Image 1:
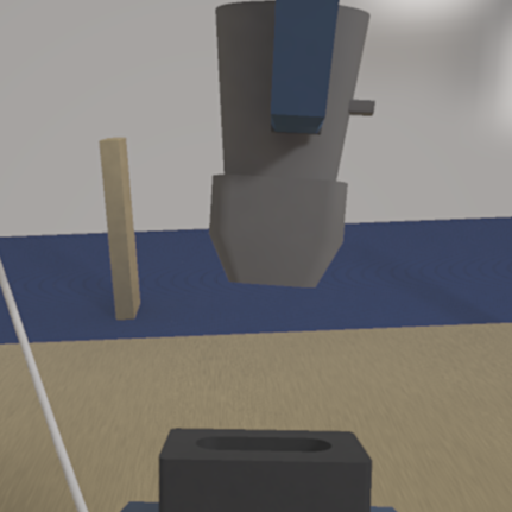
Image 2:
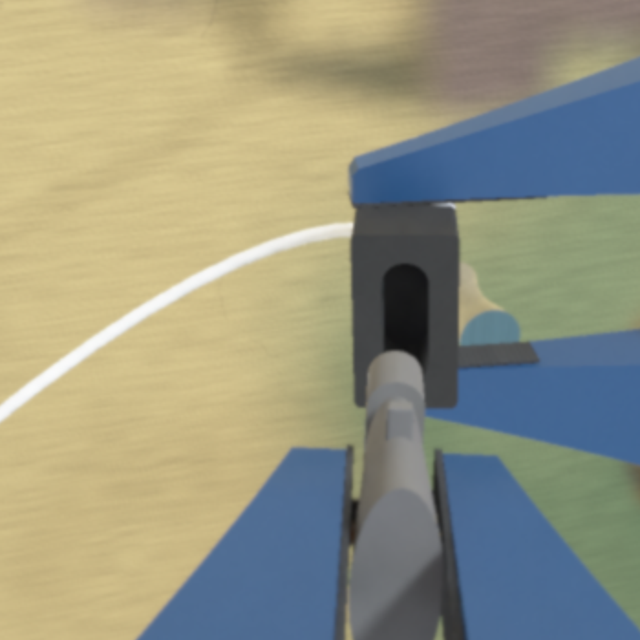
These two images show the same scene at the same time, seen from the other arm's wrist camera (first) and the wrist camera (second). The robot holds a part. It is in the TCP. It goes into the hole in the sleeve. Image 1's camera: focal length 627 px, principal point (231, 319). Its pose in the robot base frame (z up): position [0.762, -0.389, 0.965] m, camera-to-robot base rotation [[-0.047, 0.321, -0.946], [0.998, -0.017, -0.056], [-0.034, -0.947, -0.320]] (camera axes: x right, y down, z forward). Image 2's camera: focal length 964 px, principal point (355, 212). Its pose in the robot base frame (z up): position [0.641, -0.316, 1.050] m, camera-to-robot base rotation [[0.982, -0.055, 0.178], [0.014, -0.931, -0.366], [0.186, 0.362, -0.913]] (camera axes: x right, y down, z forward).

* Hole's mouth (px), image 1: (263, 443)
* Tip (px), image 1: (271, 284)
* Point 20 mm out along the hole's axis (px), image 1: (265, 316)
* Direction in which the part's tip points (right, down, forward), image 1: [-0.07, 0.99, 0.12]
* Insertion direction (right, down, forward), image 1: [-0.01, 1.00, 0.09]
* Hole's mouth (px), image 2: (405, 324)
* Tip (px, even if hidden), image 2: (391, 398)
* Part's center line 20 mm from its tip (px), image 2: (393, 477)
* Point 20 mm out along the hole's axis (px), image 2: (404, 386)
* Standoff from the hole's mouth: 25 mm
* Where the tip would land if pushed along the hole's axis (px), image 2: (394, 319)
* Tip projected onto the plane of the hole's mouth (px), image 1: (268, 440)

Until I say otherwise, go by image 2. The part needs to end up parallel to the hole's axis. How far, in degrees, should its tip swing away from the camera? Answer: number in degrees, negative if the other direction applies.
-3

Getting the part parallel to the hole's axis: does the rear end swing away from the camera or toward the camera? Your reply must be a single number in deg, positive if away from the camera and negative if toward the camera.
+3

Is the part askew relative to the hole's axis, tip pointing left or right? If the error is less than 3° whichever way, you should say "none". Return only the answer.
none

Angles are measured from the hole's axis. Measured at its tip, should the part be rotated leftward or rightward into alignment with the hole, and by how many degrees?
Rightward, 2°

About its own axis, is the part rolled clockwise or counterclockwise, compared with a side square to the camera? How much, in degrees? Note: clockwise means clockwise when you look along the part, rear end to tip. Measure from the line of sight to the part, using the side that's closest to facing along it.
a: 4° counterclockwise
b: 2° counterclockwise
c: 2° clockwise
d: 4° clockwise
d

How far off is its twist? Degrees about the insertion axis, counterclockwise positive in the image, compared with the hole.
-4

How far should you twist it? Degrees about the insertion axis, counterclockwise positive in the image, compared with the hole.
+4

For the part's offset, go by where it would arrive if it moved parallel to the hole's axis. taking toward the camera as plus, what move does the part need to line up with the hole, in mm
-1 mm
